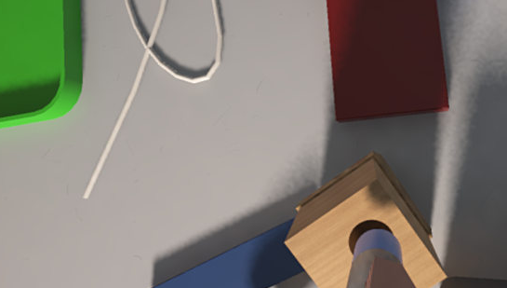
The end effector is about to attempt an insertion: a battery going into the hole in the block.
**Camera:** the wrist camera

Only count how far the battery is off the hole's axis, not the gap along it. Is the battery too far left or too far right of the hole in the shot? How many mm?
Right, 2 mm

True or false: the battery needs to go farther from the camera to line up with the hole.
True

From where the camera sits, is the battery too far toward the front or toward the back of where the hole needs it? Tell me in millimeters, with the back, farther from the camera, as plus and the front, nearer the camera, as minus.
-2 mm
